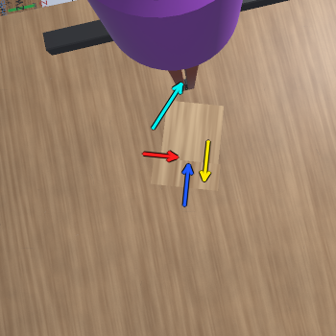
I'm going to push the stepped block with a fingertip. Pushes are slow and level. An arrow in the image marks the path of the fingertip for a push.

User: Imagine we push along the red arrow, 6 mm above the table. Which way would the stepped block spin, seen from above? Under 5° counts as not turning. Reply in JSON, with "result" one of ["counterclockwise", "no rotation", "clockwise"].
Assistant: {"result": "no rotation"}
